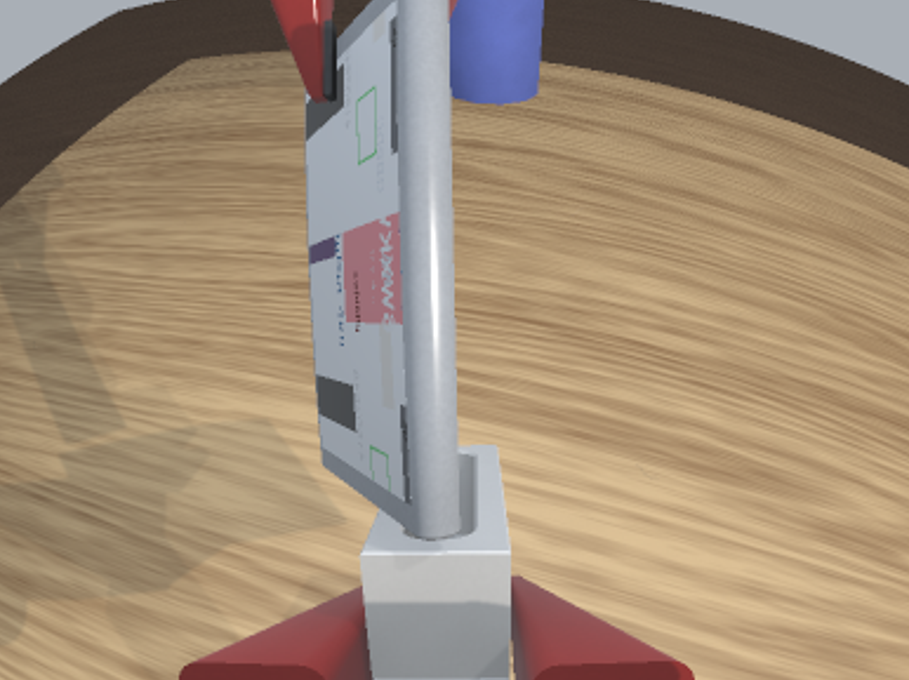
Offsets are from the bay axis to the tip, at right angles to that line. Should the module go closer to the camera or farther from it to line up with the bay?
Farther
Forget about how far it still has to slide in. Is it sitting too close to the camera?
Yes
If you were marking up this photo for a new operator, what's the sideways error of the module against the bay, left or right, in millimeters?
Left, 13 mm
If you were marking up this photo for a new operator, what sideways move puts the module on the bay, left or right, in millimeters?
Right, 13 mm
